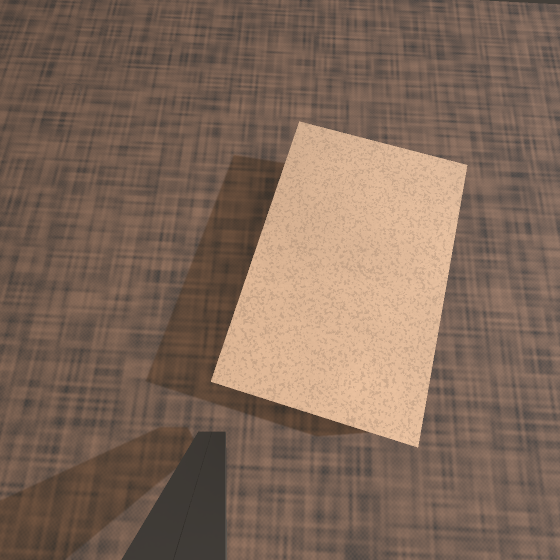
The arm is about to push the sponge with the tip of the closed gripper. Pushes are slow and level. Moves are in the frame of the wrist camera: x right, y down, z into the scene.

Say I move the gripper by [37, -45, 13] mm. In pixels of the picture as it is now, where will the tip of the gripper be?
[320, 304]

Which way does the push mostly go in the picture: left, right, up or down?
up

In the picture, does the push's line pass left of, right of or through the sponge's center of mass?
Through it

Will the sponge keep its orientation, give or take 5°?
Yes

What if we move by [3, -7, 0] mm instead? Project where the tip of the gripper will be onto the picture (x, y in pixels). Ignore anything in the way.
[222, 418]

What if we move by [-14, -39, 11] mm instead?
[180, 319]
